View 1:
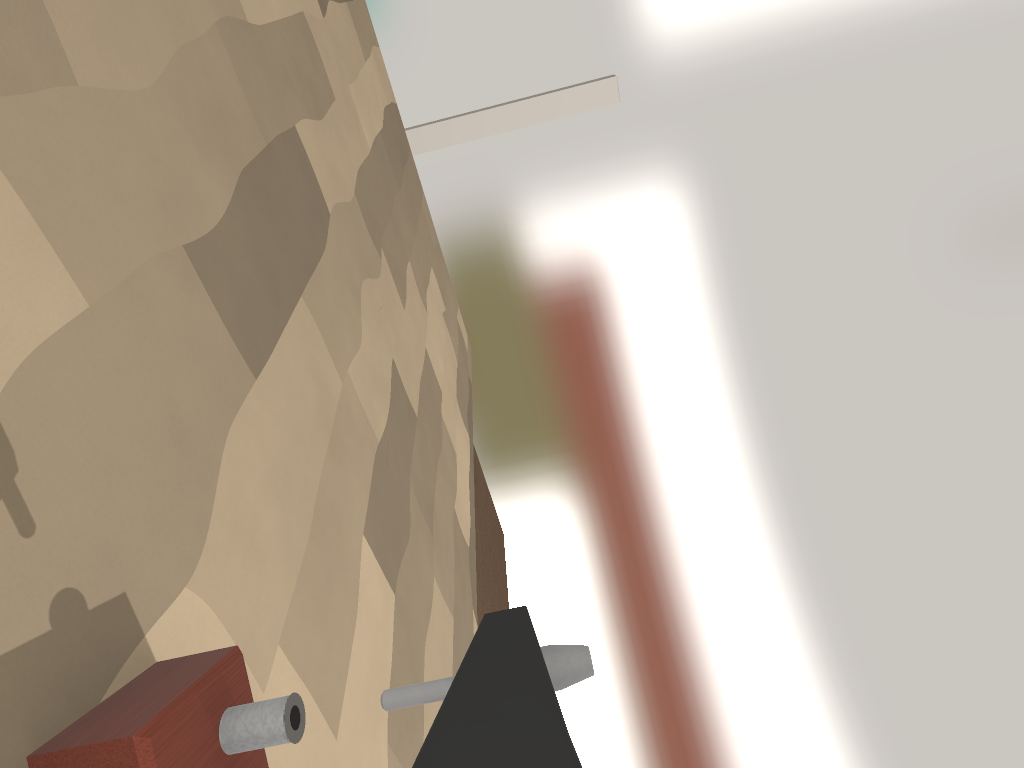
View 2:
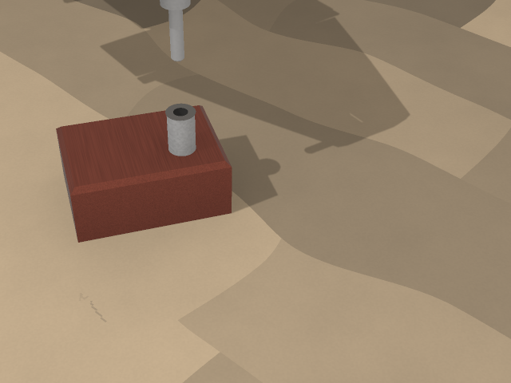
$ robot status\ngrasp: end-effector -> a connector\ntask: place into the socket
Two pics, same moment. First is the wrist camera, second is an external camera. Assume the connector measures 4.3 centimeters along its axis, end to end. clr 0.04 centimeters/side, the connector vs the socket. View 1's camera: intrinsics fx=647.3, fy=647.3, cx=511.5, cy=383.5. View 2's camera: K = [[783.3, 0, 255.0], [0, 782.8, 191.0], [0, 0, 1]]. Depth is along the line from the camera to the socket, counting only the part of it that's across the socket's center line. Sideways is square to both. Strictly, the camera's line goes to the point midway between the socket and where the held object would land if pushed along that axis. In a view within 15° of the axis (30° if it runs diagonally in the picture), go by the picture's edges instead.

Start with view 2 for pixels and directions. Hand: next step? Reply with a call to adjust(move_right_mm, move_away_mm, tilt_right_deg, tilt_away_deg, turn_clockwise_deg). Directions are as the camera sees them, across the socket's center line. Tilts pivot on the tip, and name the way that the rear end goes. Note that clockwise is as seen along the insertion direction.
adjust(0.1, -0.1, 0, 0, 0)
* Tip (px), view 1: (382, 701)
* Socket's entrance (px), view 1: (295, 717)
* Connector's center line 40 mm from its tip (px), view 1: (575, 663)
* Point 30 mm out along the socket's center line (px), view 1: (435, 689)
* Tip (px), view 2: (177, 59)
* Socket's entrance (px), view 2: (180, 112)
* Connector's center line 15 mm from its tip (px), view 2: (175, 13)
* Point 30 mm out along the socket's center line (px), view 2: (176, 25)
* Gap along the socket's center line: 0.0188 m
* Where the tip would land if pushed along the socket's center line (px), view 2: (180, 111)
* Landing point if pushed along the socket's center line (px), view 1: (295, 718)
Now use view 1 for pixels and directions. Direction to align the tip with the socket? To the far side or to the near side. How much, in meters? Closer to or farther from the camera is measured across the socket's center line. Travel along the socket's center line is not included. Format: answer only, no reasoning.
0.0000 m
